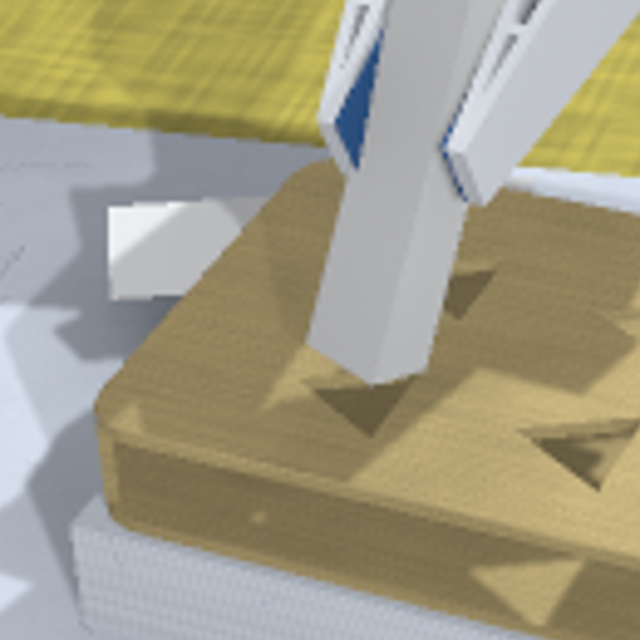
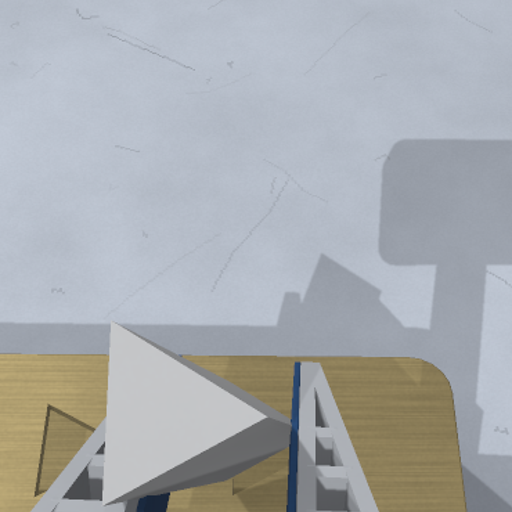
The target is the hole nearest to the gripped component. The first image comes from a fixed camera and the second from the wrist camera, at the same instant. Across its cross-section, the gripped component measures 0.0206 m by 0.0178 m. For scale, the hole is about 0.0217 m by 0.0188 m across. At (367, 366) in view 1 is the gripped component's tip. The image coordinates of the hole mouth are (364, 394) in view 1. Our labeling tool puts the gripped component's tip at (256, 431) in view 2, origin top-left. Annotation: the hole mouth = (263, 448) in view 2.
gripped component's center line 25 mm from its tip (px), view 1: (404, 222)
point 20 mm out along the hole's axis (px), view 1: (357, 295)
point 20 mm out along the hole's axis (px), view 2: (263, 402)
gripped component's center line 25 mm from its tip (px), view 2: (238, 428)
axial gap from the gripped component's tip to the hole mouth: 6.5 mm
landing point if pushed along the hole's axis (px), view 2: (256, 445)
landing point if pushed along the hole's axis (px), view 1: (370, 398)
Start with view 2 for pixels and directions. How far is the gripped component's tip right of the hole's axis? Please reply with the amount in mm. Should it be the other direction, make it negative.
-1.4
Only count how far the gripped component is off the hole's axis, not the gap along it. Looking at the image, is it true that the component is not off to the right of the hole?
Yes
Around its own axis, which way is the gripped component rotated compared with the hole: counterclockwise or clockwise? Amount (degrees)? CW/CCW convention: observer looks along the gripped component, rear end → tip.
3 deg clockwise
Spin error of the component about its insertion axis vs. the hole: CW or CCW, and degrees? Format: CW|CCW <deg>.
CW 3
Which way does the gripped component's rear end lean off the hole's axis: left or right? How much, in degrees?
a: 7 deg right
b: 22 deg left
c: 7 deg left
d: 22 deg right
c
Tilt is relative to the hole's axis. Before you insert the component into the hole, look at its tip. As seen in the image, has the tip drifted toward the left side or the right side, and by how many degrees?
The right side, 7 degrees
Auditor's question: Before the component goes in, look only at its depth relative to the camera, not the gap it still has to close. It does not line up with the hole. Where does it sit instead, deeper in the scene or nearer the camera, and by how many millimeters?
Deeper in the scene, 0.7 mm
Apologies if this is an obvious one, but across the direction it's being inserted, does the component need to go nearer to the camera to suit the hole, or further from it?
nearer
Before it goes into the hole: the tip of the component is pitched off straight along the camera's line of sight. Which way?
Away from the lens
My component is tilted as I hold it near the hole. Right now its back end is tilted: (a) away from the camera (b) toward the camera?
b
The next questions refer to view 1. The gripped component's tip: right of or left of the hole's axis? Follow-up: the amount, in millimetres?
1.0 mm right
